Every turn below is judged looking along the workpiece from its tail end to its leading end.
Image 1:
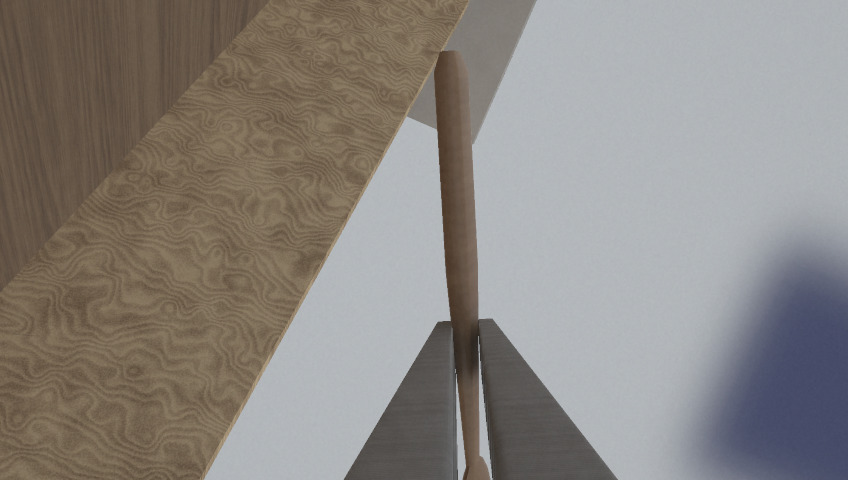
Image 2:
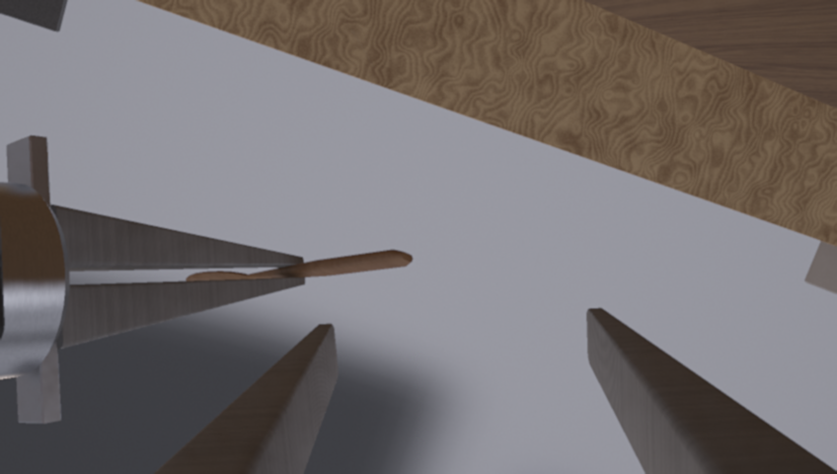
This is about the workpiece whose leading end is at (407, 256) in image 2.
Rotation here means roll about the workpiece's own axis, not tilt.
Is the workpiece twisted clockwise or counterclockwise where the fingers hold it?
counterclockwise
